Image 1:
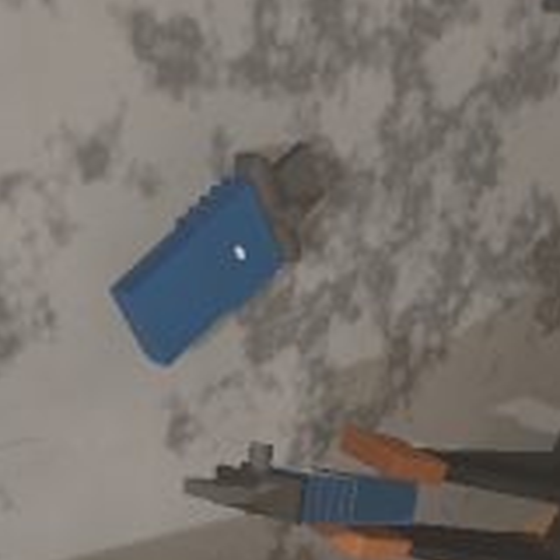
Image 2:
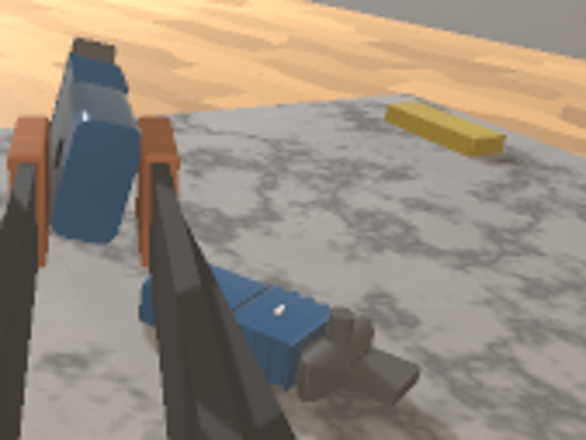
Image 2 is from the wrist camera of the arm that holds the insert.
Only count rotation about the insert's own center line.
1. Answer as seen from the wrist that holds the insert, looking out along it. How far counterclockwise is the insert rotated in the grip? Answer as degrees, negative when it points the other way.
-15
